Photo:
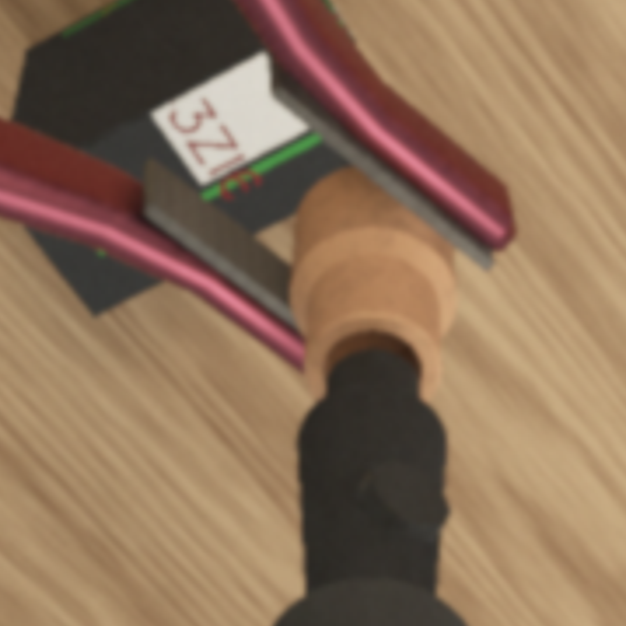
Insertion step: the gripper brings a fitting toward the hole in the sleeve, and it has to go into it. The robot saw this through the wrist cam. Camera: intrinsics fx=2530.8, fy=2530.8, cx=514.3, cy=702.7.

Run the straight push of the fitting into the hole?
Yes. It's lined up and straight, so slide it straight in.
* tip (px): x=372, y=386
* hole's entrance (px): x=372, y=371
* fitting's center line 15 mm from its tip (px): x=371, y=493
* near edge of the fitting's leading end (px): x=373, y=348
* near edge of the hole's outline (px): x=373, y=329
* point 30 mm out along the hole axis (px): x=371, y=593
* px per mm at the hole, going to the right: 11.5
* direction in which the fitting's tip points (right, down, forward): [-0.04, -0.68, 0.74]
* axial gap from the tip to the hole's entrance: 2 mm
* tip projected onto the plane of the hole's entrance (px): x=372, y=371
